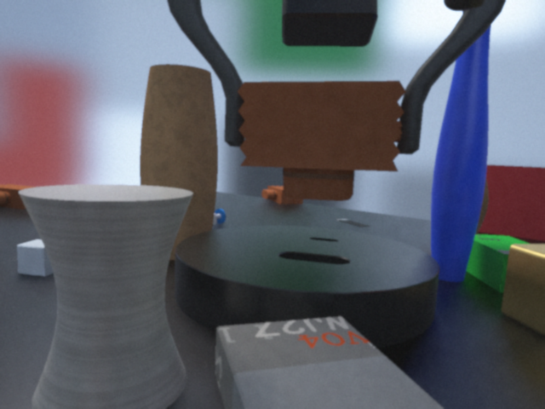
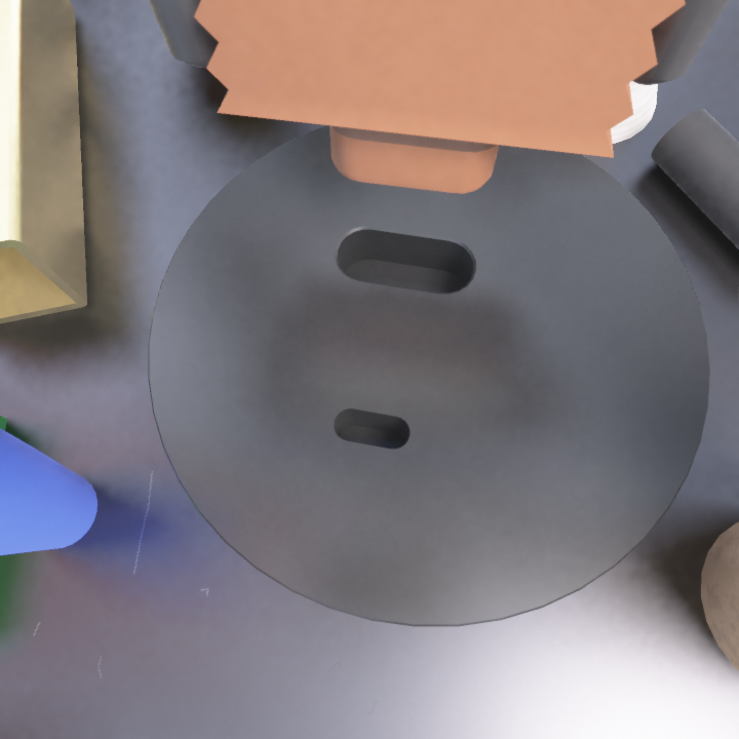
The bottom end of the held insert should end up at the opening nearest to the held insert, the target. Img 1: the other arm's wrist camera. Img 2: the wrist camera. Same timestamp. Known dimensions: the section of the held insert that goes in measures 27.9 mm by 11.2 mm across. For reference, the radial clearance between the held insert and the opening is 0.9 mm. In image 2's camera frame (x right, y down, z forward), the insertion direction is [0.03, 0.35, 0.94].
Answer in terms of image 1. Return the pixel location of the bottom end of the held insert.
(317, 196)
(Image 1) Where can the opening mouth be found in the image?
(313, 257)
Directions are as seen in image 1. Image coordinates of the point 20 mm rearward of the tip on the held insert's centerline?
(318, 145)
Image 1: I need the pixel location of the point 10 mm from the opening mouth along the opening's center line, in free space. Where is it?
(315, 233)
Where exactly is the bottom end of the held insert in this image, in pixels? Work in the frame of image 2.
(411, 166)
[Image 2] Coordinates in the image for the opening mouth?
(405, 259)
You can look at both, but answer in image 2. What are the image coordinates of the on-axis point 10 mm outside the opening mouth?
(406, 232)
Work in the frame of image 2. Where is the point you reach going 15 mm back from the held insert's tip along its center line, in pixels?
(418, 84)
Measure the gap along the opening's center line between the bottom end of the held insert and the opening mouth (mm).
26 mm
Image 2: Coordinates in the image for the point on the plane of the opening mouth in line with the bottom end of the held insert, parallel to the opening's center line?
(406, 248)
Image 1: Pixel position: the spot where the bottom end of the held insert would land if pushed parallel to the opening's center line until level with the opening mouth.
(313, 259)
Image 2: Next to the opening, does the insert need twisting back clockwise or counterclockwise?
clockwise
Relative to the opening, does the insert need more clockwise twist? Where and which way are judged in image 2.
Yes.
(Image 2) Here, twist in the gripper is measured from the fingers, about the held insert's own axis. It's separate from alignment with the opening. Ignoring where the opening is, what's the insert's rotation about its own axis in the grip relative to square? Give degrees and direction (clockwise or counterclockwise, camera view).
4° clockwise
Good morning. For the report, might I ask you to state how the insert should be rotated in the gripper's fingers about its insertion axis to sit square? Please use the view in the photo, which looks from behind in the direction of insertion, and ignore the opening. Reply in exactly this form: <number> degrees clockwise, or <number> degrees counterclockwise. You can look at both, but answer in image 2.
4 degrees counterclockwise
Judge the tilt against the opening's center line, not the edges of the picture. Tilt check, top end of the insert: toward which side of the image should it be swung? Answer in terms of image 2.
Left
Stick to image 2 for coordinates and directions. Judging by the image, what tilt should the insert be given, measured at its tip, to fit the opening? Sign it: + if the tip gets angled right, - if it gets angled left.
2°
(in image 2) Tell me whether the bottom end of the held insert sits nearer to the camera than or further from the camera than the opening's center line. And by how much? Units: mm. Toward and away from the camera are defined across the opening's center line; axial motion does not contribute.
Further, 3 mm
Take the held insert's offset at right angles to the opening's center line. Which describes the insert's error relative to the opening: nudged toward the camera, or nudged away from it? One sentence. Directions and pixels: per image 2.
It's nudged away from the camera.
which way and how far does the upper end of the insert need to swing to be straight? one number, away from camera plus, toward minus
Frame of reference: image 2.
-10°
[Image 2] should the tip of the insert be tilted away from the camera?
yes
